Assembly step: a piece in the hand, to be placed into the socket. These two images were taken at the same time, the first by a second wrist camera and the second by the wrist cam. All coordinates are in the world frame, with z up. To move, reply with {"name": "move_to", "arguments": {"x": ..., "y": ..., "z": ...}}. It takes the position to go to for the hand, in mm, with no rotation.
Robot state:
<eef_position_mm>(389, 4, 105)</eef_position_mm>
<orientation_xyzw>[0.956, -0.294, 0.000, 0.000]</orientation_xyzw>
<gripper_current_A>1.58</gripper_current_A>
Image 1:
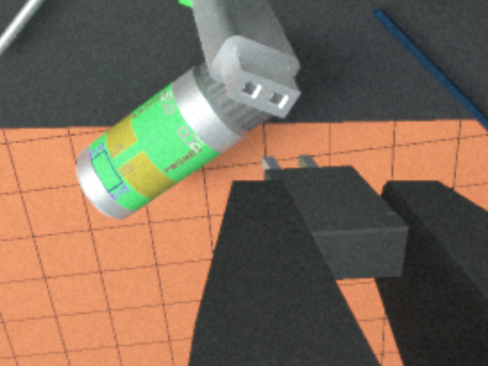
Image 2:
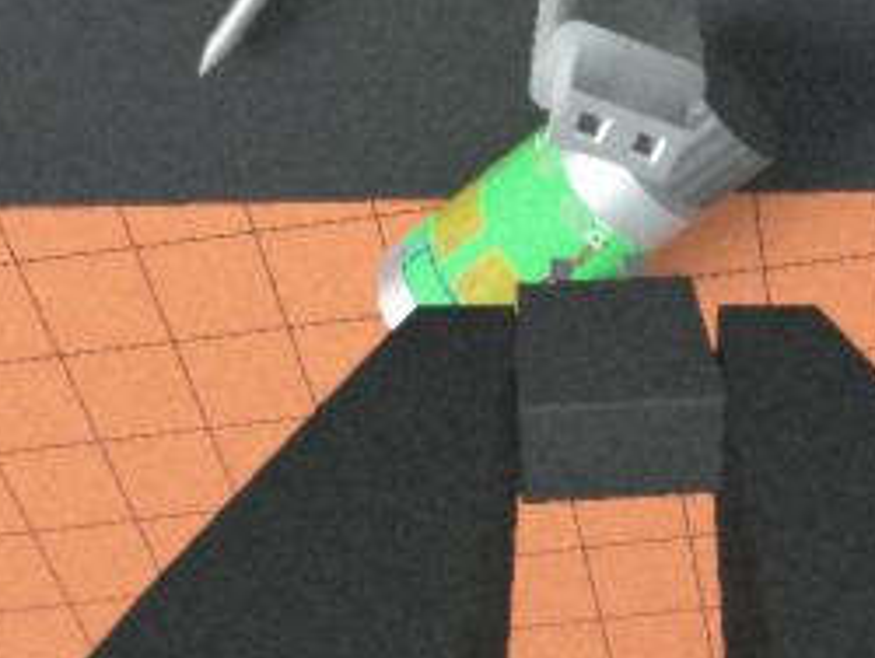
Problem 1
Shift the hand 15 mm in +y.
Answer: {"name": "move_to", "arguments": {"x": 389, "y": 19, "z": 105}}

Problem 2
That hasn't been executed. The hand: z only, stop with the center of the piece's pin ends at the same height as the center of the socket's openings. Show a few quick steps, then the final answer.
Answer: Now at (389, 4, 105)
Move by (0, 0, -20)
x: 389 + 0 = 389
y: 4 + 0 = 4
z: 105 - 20 = 85
Final answer: {"name": "move_to", "arguments": {"x": 389, "y": 4, "z": 85}}
